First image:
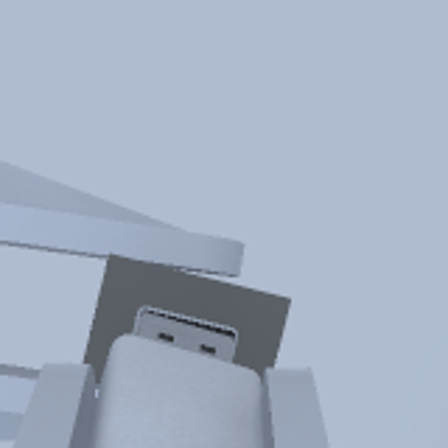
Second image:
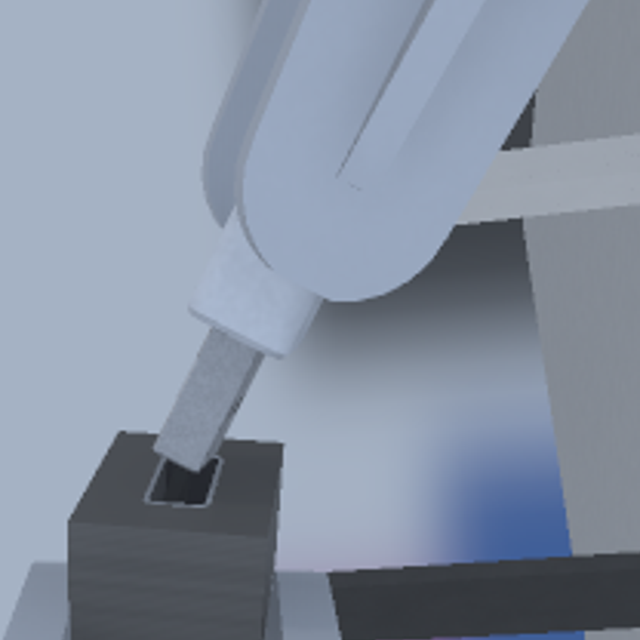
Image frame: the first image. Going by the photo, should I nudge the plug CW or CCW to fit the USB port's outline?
Nudge it 5° CCW.
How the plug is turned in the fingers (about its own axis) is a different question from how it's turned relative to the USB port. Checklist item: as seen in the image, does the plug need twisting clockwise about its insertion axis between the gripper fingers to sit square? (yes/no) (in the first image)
No
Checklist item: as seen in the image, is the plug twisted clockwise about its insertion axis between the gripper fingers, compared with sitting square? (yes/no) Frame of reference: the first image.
Yes
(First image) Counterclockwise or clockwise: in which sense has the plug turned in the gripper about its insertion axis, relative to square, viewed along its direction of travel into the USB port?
Clockwise
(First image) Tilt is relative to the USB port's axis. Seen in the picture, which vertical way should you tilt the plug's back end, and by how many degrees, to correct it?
Up, 25°
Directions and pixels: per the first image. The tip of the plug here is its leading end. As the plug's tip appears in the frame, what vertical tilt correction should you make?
Tip tilted down
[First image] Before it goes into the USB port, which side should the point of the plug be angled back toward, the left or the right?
It should be angled back toward the right.
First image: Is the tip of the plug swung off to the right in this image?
No.
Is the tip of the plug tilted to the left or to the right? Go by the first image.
The tip is tilted to the left.
